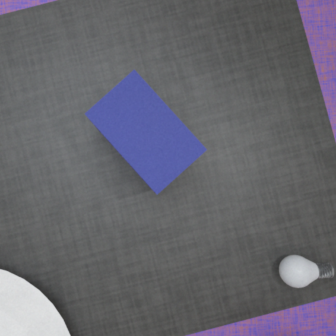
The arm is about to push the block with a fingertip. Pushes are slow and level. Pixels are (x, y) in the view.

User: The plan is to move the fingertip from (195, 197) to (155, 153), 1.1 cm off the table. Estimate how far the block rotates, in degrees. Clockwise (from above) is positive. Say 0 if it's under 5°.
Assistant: 0
